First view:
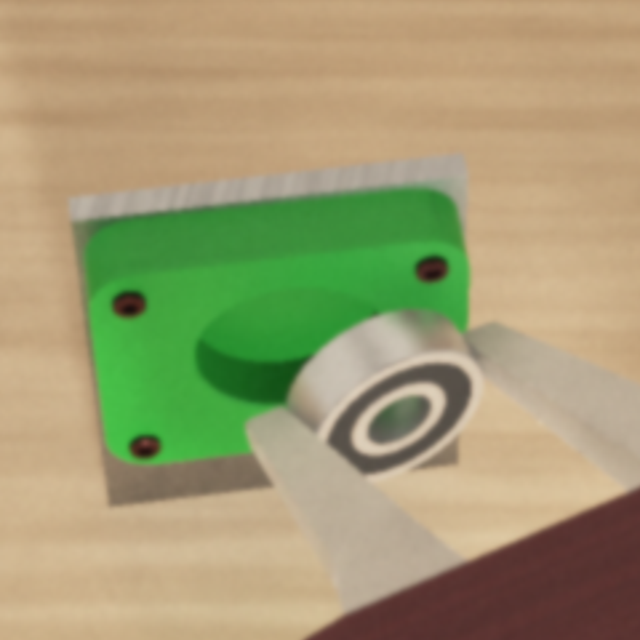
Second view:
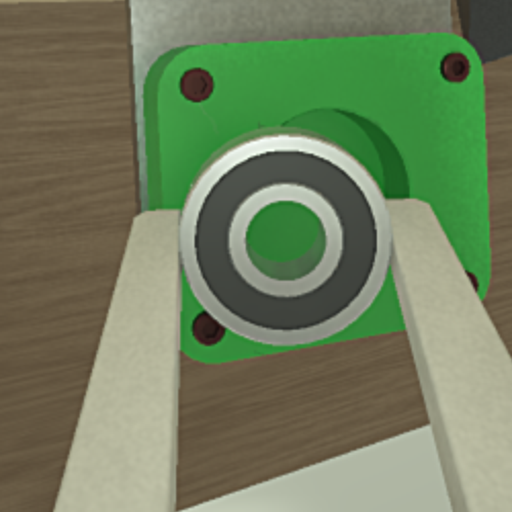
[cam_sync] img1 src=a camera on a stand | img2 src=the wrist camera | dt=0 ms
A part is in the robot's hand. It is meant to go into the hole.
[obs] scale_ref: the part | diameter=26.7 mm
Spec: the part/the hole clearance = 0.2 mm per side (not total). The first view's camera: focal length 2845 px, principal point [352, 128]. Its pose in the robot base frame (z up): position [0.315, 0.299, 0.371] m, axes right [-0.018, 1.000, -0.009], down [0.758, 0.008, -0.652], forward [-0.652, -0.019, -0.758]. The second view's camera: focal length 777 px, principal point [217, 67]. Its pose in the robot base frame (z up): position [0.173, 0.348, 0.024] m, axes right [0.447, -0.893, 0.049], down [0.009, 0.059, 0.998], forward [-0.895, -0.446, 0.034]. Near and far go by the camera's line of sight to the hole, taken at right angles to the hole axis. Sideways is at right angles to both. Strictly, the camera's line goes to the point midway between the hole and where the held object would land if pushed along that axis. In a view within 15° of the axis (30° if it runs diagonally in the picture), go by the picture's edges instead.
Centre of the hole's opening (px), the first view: [291, 349]
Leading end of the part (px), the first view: [372, 376]
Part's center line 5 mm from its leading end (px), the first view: [389, 403]
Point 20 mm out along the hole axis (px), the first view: [309, 467]
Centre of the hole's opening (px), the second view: [330, 202]
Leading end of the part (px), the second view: [281, 224]
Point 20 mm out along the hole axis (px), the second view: [401, 231]
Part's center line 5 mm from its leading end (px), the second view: [283, 234]
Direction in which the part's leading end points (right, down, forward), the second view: [0.01, -0.04, 1.00]
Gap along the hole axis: 7 mm
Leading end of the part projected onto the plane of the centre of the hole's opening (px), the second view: [263, 214]
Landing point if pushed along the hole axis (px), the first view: [365, 337]
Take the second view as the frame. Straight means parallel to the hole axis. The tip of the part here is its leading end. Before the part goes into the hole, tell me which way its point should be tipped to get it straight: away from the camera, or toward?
Toward
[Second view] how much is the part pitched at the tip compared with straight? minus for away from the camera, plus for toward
-15.8°
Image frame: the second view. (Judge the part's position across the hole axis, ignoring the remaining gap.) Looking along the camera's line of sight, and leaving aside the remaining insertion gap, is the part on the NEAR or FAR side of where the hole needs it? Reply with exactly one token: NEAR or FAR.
NEAR
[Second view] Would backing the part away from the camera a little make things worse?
No
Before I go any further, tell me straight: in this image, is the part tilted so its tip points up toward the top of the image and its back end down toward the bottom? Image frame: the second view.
Yes
